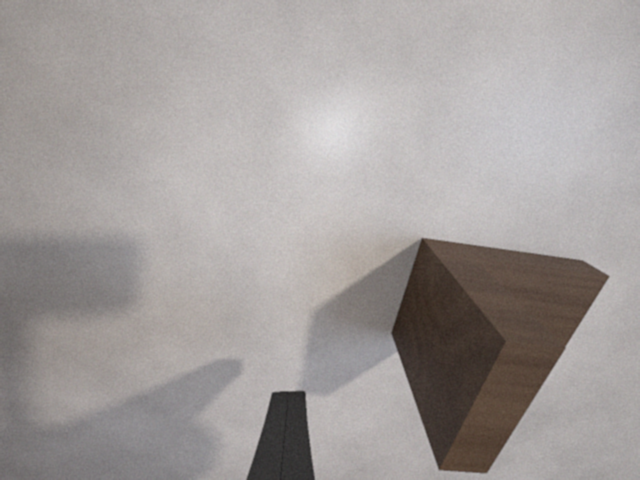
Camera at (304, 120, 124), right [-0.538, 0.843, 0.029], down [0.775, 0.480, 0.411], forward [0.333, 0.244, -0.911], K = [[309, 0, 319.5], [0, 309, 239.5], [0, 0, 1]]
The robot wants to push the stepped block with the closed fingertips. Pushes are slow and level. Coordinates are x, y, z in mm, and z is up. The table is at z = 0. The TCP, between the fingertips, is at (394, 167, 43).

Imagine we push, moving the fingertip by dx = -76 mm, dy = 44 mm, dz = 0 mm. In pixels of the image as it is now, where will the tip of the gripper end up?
(525, 303)

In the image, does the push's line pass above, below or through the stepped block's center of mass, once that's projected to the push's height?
Above it

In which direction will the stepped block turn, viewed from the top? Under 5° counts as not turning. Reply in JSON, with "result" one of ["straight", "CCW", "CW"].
{"result": "CW"}
